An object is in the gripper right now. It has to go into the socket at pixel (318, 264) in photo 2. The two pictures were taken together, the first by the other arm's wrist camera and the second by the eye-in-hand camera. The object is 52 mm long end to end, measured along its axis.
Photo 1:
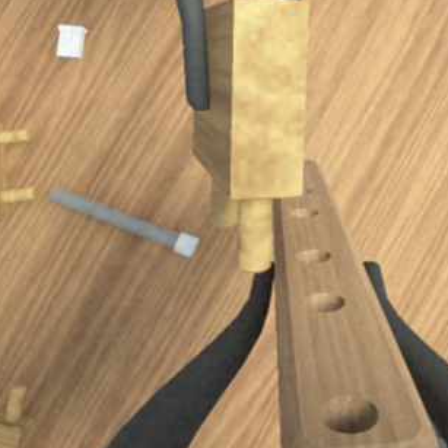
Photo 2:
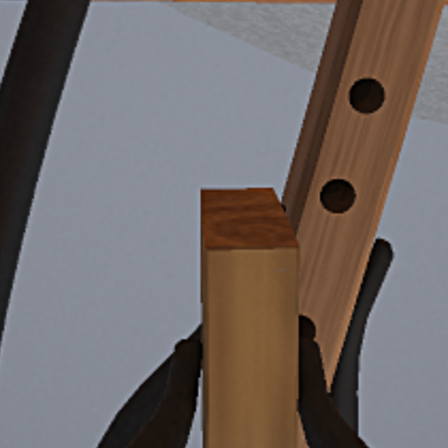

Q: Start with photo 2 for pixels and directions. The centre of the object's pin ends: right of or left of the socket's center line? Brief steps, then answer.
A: Leading end at [232, 281], socket at [318, 264]
Gap along the axis ≈ 0.6 mm
Pushed straight in, it lands at [232, 280]
Its miss has a component of 87.3 px left
Scale that way ≈ 4.8 px/mm
Offset = 87.3 / 4.8 = 18.2 mm
Final answer: Left
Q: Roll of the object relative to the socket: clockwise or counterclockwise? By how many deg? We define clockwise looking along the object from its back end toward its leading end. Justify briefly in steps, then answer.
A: Across its leading end, its midline runs from [216, 281] to [247, 281]
Matched to the socket, that would run from [216, 278] to [247, 284]
So it's rolled about 15° counterclockwise
Final answer: Counterclockwise, 15°
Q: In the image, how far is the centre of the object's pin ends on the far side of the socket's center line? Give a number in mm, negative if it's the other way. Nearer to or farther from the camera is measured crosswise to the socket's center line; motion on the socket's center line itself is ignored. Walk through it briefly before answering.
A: Photo 2: leading end at [232, 281], socket at [318, 264]
Photo 1: leading end at [237, 243], socket at [308, 232]
Let g be the gap along the axis, d the offset away from photo 2's camera, and s the offset to the right in photo 2
s ≈ -18.2 mm
In photo 2 it looks -2.0 mm out along the axis: 0.35 g + 0.93 d + 0.13 s = -2.0
In photo 1 it looks -2.4 mm out along the axis: 0.94 g - 0.29 d + 0.16 s = -2.4
Solving: g = 0.6 mm, d = 0.2 mm
Final answer: 0.2
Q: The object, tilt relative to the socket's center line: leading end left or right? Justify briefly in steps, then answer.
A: Leading end at [232, 281]
50 mm back along its center line: [251, 395]
If it were straight, that would be at [234, 402]
The difference has a component of 17.6 px right
At about 6.71 px/mm, that's 17.6 / 6.71 = 2.6 mm
Its back end leans asin(2.6 / 50) = 3° that way, so its leading end points left
Final answer: Left
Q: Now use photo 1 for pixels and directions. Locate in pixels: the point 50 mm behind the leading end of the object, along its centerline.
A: [242, 16]
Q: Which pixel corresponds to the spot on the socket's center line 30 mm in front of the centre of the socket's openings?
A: [307, 107]
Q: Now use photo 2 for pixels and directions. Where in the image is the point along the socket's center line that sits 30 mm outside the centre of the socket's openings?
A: [336, 323]
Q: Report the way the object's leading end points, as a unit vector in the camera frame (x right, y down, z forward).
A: [-0.09, -0.14, 0.99]
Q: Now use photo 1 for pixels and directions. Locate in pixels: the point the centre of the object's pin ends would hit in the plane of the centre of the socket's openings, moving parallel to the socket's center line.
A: [237, 246]
